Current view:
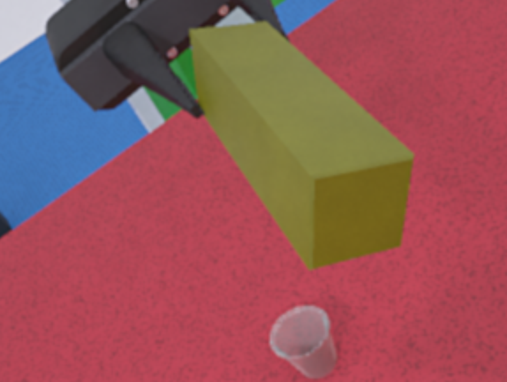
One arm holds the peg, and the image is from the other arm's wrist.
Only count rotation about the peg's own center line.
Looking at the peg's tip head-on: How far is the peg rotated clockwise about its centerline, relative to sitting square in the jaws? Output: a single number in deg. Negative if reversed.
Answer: 31
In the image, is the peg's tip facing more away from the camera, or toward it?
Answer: toward
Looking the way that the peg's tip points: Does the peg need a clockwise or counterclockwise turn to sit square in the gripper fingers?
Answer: clockwise
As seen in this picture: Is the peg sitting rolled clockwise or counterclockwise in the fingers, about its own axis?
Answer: clockwise
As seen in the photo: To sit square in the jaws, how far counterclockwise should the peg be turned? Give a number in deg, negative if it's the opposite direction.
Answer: 31
